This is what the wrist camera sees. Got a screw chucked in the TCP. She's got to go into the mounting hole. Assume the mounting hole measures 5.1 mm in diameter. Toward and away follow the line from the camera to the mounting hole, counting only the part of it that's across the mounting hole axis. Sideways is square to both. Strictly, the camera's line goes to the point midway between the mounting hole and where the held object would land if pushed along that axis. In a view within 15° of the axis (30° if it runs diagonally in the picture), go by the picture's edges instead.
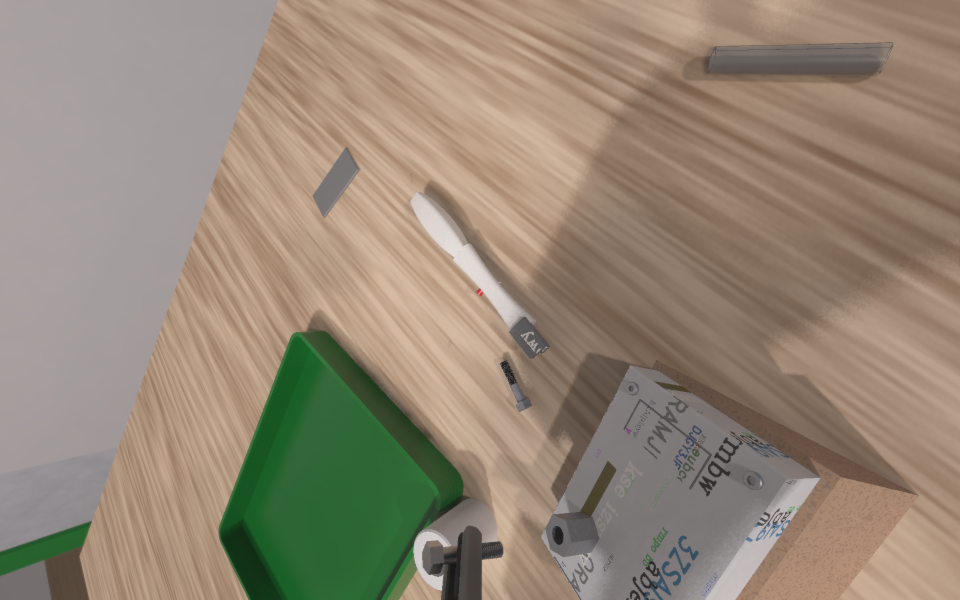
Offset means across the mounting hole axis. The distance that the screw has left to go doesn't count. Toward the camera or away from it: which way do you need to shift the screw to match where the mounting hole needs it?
Away
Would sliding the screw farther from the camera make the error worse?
No
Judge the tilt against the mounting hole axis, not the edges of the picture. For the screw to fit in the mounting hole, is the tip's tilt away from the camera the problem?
No
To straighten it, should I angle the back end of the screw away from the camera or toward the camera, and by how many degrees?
Toward the camera, 4.4 degrees
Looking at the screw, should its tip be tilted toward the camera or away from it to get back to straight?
away
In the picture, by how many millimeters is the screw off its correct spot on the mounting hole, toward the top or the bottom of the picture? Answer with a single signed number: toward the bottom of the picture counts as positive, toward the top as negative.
+1.5 mm
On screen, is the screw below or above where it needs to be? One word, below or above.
below
